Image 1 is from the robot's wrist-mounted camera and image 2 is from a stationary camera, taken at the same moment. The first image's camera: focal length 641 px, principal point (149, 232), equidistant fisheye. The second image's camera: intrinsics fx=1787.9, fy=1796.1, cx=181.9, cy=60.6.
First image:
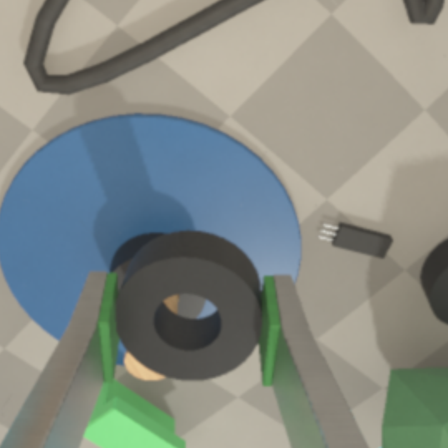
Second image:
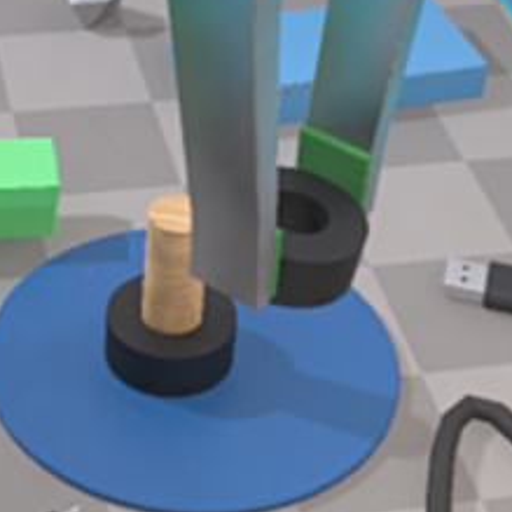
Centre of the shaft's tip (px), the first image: (149, 362)
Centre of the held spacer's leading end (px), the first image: (192, 291)
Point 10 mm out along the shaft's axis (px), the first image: (147, 386)
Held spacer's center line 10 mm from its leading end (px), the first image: (189, 313)
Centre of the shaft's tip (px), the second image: (178, 213)
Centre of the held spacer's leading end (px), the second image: (281, 259)
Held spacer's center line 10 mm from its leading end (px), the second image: (291, 226)
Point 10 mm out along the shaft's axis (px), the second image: (181, 181)
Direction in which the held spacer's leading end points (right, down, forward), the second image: [-0.20, 0.82, 0.54]
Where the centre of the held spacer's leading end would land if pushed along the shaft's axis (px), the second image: (276, 303)
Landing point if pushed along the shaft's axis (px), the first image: (193, 261)

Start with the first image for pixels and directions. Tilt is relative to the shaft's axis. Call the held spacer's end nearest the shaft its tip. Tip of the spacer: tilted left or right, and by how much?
Right by 4.8°

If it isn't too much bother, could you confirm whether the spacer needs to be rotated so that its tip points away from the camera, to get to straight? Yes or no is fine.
No

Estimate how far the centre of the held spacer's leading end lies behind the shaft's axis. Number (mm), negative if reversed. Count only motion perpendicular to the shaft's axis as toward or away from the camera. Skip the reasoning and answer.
-39.4

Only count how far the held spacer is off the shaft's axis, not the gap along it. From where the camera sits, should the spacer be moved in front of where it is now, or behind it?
behind
